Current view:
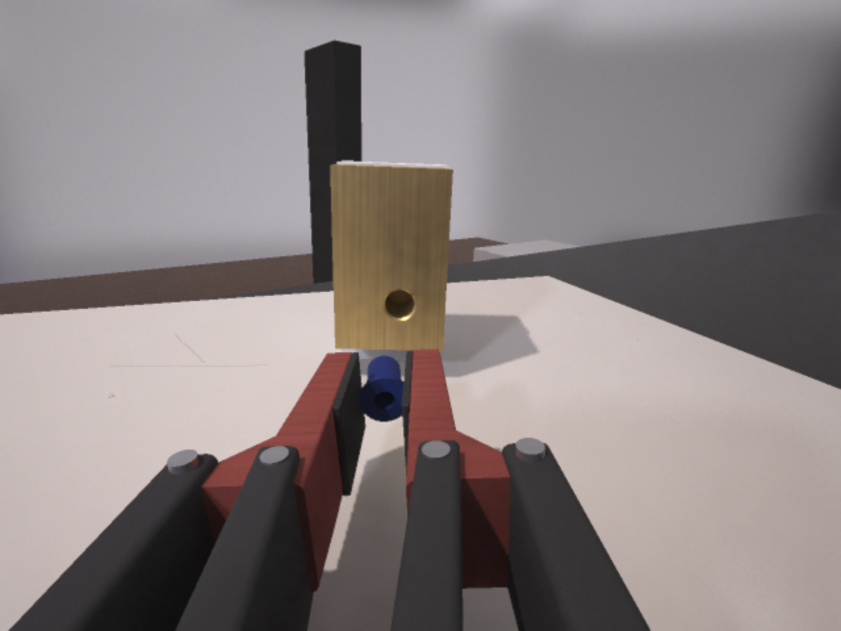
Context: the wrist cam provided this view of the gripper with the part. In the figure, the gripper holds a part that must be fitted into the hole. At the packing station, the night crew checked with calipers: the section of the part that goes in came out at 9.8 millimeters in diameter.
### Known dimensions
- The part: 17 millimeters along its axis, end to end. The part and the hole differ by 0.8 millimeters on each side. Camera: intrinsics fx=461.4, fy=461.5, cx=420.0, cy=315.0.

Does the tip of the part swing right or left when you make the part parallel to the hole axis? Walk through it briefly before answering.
Tip at [383, 370]
10 mm back along its center line: [384, 387]
If it were straight, that would be at [382, 386]
The difference has a component of 2.3 px right
At about 3.63 px/mm, that's 2.3 / 3.63 = 0.6 mm
Its back end leans asin(0.6 / 10) = 3° that way, so its tip points left
Final answer: Right
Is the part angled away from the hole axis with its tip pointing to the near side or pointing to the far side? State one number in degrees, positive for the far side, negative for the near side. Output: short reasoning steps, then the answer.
Tip at [383, 370]
10 mm back along its center line: [384, 387]
If it were straight, that would be at [382, 386]
The difference has a component of 1.0 px to the far side
At about 3.24 px/mm, that's 1.0 / 3.24 = 0.3 mm
Its back end leans asin(0.3 / 10) = 2° that way, so its tip points to the near side
Final answer: -2
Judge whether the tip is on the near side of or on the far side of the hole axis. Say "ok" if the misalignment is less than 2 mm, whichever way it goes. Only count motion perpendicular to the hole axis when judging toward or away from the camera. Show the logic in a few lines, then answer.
Tip at [383, 370], hole at [399, 304]
Gap along the axis ≈ 45.3 mm
Pushed straight in, it lands at [389, 319]
Its miss has a component of 15.5 px to the far side
Scale that way ≈ 2.45 px/mm
Offset = 15.5 / 2.45 = 6.3 mm
Final answer: Far side
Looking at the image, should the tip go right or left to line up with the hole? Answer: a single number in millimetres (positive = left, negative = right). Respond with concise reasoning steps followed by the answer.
Tip at [383, 370], hole at [399, 304]
Gap along the axis ≈ 45.3 mm
Pushed straight in, it lands at [389, 319]
Its miss has a component of 9.3 px left
Scale that way ≈ 2.59 px/mm
Offset = 9.3 / 2.59 = 3.6 mm
Final answer: -3.6
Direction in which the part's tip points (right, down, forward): [-0.09, -0.36, 0.93]
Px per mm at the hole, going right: 2.6
